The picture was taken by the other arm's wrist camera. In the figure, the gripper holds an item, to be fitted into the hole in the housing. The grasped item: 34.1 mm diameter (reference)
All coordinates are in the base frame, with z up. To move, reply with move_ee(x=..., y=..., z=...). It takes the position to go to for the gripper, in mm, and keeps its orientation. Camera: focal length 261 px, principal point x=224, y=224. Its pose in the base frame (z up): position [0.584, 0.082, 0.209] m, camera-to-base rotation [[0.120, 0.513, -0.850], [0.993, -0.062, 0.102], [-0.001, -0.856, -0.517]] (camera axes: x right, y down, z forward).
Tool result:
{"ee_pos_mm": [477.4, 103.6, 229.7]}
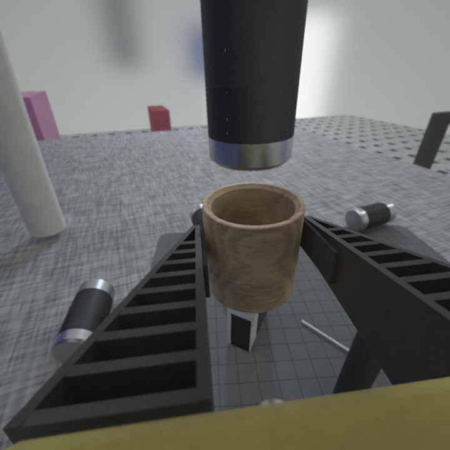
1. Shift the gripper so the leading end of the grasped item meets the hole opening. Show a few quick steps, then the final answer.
Now at [477.4, 103.6, 229.7]
Move by [2.0, 1.9, -19.1]
x: 477.4 + 2.0 = 479.4
y: 103.6 + 1.9 = 105.5
z: 229.7 - 19.1 = 210.6
Answer: move_ee(x=479.4, y=105.5, z=210.6)
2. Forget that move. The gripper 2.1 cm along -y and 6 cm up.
move_ee(x=477.4, y=82.6, z=289.7)
